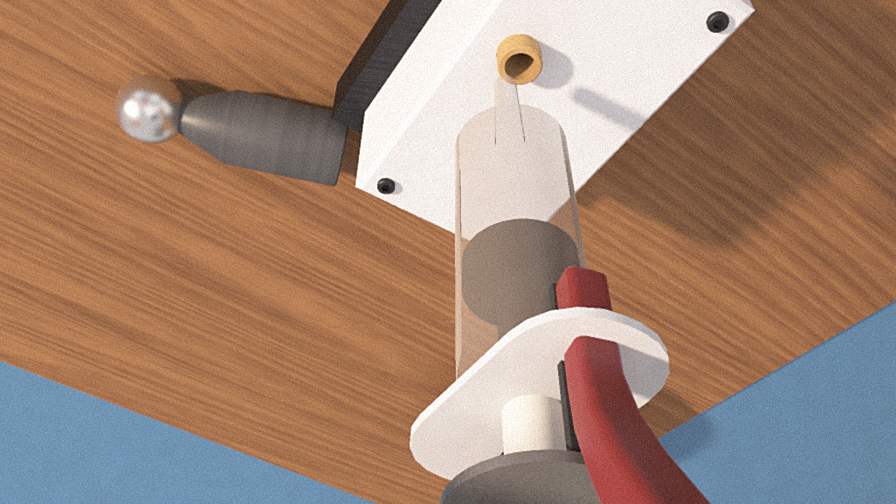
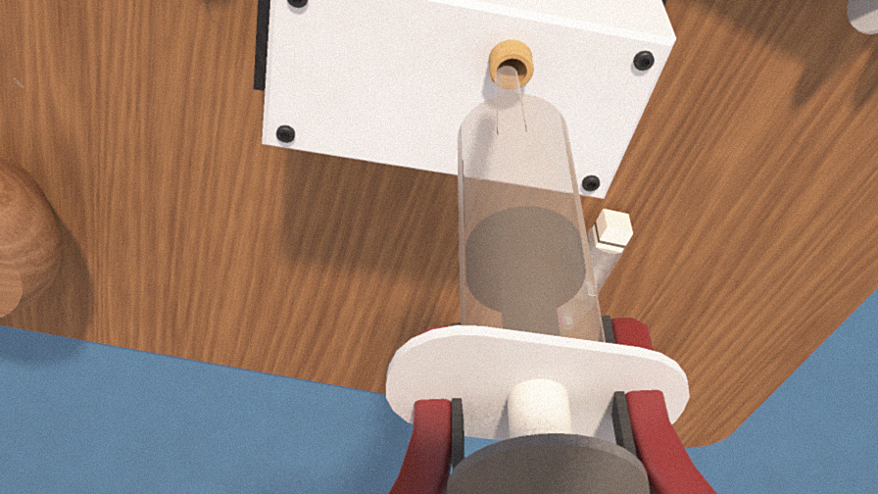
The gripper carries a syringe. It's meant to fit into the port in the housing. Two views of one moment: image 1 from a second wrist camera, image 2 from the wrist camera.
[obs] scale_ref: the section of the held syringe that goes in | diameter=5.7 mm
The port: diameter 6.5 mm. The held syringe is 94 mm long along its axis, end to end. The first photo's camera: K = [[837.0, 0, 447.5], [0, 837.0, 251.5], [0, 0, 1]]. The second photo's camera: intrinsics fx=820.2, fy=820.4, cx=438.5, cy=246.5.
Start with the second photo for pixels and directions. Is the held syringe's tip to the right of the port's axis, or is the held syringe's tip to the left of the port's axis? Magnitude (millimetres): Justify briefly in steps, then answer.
Tip at (506, 75), port at (511, 71)
Gap along the axis ≈ 5.9 mm
Pushed straight in, it lands at (504, 59)
Its miss has a component of 5.6 px to the left
Scale that way ≈ 4.77 px/mm
Offset = 5.6 / 4.77 = 1.2 mm
=> left, 1.2 mm
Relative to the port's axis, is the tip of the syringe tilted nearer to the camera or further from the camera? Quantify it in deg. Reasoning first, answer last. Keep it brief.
Tip at (506, 75)
50 mm back along its center line: (523, 247)
If it were straight, that would be at (523, 247)
The difference has a component of 0.5 px further from the camera
At about 4.42 px/mm, that's 0.5 / 4.42 = 0.1 mm
Its tail end leans asin(0.1 / 50) = 0° that way
=> 0°
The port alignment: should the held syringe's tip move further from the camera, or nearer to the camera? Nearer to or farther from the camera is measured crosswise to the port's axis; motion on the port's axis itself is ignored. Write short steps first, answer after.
The second photo: tip at (506, 75), port at (511, 71)
The first photo: tip at (505, 84), port at (520, 66)
Let g be the gap along the axis, d the offset away from the second photo's camera, and s the offset to the right in the second photo
s ≈ -1.2 mm
In the second photo it looks 0.6 mm out along the axis: 0.54 g + 0.84 d + 0.01 s = 0.6
In the first photo it looks -3.3 mm across the axis (right is positive): 0.93 d + 0.37 s = -3.3
Solving: g = 5.9 mm, d = -3.1 mm
=> further
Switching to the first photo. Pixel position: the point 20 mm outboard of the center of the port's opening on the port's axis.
(526, 124)
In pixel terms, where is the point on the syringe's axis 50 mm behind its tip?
(519, 260)
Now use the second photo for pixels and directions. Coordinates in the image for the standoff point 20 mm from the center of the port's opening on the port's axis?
(517, 128)
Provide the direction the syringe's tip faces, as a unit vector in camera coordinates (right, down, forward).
[0.01, -0.70, 0.71]
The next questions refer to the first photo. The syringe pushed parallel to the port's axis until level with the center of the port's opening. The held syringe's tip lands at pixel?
(504, 68)
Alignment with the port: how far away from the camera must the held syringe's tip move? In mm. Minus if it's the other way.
0.0
